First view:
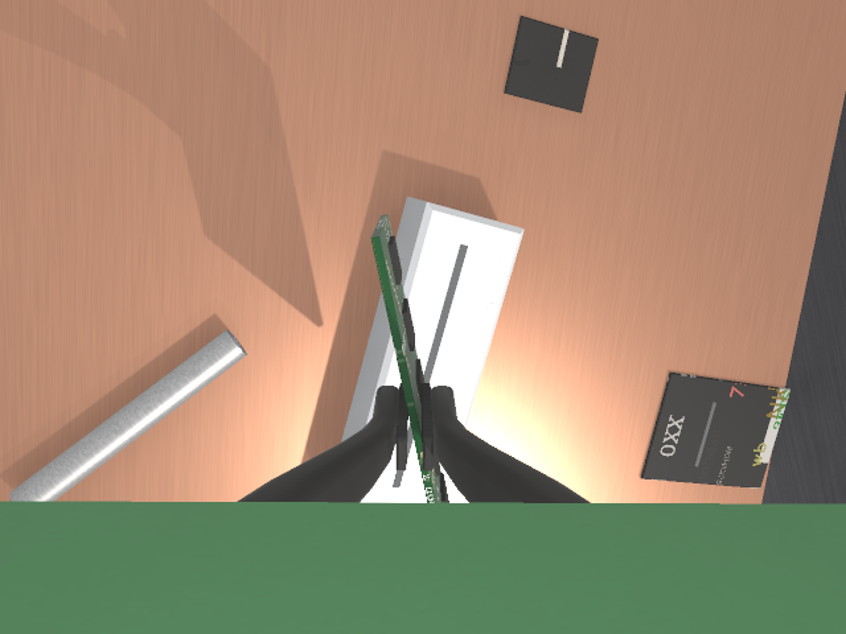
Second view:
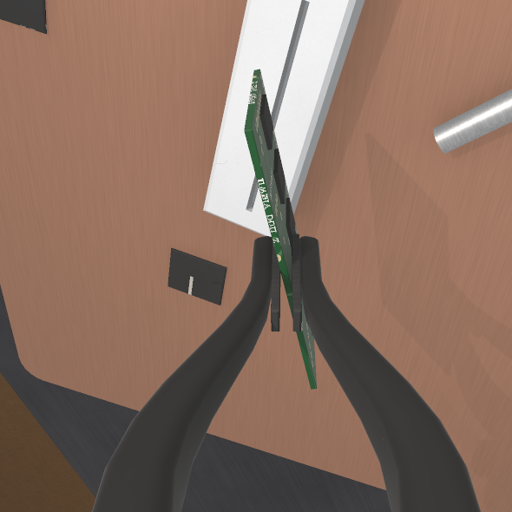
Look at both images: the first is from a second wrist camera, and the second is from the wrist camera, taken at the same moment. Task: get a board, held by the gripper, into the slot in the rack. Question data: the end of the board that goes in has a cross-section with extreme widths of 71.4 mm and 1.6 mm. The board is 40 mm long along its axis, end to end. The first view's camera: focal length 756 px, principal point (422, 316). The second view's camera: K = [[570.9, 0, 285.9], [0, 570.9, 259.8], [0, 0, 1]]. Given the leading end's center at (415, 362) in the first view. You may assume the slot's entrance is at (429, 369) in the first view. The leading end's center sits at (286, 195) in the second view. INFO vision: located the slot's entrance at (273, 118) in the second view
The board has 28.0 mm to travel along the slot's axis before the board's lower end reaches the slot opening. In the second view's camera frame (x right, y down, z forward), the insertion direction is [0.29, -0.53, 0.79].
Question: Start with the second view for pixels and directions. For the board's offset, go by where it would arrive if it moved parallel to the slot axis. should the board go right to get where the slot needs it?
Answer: no
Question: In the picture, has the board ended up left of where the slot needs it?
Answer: No
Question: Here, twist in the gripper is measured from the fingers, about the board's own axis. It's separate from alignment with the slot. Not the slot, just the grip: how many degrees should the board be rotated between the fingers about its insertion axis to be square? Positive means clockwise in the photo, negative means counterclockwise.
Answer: 11.6°
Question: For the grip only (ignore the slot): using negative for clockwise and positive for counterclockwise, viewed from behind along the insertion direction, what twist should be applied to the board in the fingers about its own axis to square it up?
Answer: -11.6°
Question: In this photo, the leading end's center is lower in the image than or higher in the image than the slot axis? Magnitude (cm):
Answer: Lower, 1.13 cm
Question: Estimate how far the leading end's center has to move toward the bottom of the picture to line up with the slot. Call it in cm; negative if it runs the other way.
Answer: -1.13
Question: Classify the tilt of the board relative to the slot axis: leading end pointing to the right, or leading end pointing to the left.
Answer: Left
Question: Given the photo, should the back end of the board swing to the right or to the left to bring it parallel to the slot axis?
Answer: Left
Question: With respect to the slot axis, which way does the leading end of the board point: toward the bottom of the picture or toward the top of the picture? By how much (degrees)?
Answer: Up, 0.3°
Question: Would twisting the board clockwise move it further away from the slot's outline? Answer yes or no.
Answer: No
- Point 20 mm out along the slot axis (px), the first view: (453, 392)
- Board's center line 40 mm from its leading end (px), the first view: (415, 425)
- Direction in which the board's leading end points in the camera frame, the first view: [-0.01, -0.23, 0.97]
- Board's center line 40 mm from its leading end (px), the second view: (286, 279)
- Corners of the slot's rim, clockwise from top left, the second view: (301, 2), (308, 4), (252, 210), (246, 208)
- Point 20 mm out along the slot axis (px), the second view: (252, 141)
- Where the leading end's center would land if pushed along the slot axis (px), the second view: (311, 156)
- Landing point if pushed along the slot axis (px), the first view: (385, 333)
